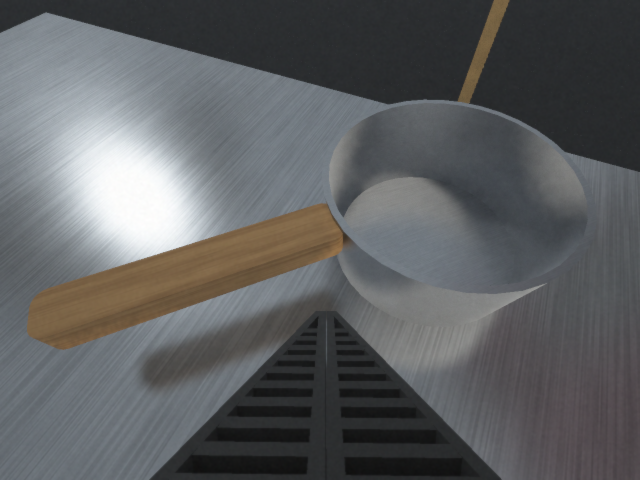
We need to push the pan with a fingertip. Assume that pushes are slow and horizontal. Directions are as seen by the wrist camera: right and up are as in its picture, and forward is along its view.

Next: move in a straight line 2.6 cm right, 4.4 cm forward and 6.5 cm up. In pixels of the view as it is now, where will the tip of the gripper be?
(371, 185)

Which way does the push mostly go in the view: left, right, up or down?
up

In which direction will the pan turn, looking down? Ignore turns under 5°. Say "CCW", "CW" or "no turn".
CW

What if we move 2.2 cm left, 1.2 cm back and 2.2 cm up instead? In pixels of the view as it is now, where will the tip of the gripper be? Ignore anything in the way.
(267, 275)

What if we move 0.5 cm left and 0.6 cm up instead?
(314, 311)

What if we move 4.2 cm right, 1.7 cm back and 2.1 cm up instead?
(442, 278)

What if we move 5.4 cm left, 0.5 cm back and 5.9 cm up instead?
(190, 180)
